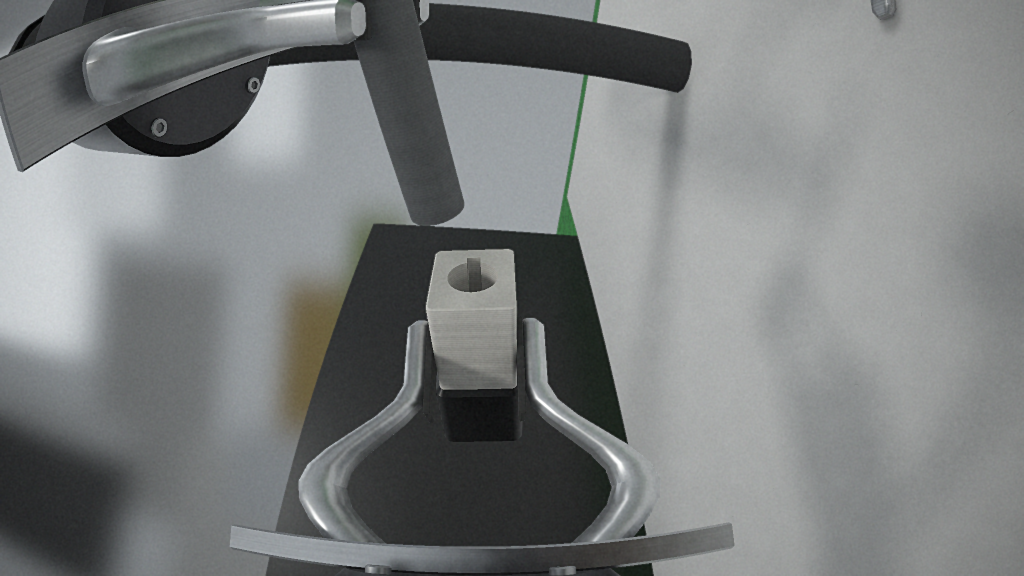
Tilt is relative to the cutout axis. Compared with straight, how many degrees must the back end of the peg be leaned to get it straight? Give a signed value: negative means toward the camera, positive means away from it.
+2°
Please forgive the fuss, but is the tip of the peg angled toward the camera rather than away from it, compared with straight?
No
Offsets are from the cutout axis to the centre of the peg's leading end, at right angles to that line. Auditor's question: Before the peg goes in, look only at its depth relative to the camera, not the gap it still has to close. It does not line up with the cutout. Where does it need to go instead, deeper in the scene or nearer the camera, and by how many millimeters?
Deeper in the scene, 2.2 mm
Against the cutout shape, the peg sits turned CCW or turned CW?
CW
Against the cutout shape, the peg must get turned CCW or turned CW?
CCW
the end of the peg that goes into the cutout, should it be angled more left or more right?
left
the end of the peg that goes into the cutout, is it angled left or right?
right
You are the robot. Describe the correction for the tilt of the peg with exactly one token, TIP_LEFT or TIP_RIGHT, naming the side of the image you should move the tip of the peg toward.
TIP_LEFT
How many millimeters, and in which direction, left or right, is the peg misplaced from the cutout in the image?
6.7 mm, left
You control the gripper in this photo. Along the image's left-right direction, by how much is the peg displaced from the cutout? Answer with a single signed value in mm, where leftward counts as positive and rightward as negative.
+6.7 mm
